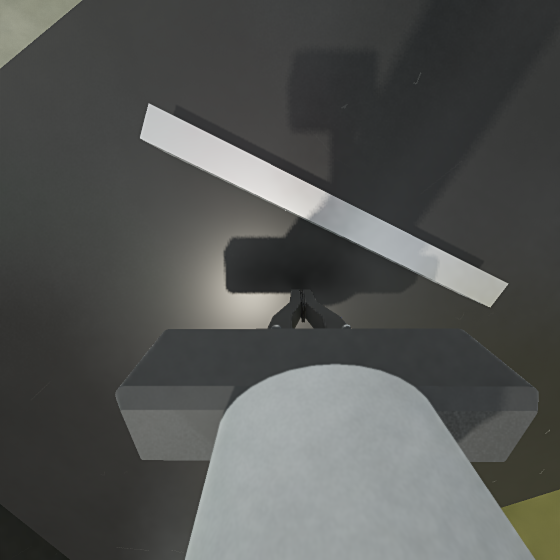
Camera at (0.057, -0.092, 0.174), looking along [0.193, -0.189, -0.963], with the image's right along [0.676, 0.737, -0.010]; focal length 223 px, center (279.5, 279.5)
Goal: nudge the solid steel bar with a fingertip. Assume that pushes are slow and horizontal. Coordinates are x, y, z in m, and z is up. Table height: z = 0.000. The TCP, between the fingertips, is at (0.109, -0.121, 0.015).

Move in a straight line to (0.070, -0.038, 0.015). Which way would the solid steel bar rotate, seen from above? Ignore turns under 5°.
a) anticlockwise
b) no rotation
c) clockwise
a

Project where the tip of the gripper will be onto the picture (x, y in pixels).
(357, 174)

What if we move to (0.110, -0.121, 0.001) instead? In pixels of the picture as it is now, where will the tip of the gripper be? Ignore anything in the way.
(300, 291)
